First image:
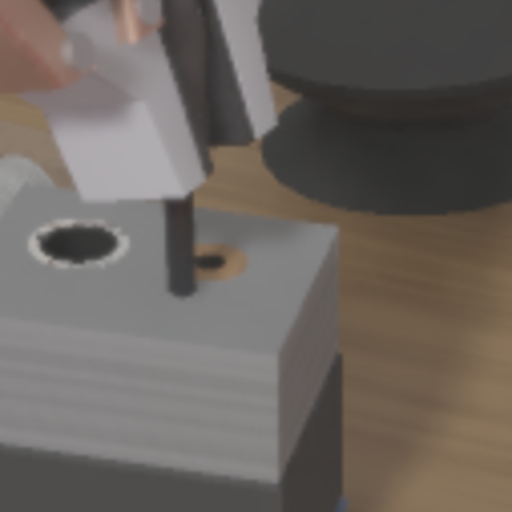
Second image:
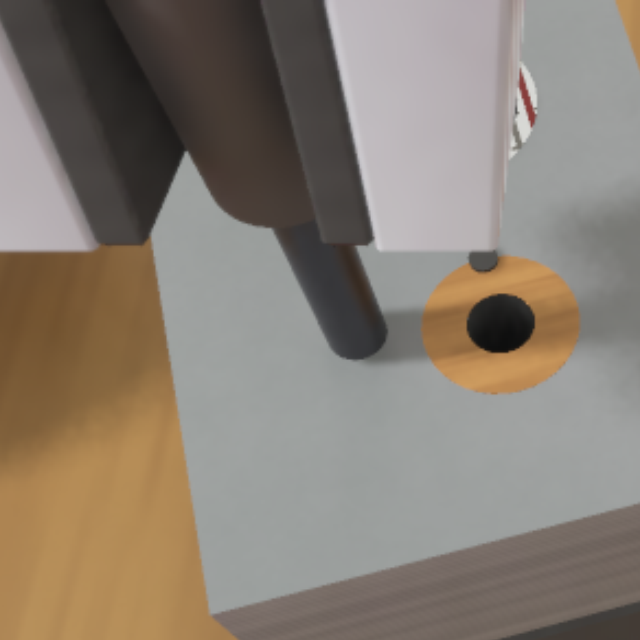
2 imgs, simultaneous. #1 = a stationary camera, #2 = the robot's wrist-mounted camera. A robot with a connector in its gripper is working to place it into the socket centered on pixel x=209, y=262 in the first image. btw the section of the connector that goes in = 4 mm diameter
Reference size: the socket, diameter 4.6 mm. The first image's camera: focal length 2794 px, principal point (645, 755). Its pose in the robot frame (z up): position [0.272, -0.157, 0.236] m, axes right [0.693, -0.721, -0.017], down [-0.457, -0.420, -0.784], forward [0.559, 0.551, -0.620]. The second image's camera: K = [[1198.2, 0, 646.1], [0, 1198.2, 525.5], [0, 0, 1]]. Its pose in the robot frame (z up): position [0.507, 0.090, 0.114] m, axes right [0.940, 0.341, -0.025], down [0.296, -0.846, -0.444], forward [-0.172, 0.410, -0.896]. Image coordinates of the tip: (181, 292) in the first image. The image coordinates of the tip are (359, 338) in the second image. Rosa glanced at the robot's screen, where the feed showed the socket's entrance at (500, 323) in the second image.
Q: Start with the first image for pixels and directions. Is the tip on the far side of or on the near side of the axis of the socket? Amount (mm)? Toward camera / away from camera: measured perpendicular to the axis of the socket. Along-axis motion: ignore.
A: Near side, 8.6 mm
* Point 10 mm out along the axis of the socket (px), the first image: (207, 197)
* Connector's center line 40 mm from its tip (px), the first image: (172, 16)
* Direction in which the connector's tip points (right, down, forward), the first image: [-0.07, 0.77, 0.63]
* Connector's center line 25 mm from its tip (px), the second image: (240, 67)
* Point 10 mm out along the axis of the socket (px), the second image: (481, 235)
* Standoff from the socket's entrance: 0.2 mm
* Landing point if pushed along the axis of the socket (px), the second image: (359, 339)
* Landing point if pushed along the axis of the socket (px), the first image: (182, 293)
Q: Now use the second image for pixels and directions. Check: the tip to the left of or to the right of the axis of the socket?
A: Left
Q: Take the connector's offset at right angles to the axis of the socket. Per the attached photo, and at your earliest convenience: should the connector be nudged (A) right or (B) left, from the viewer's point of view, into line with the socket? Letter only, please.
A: A
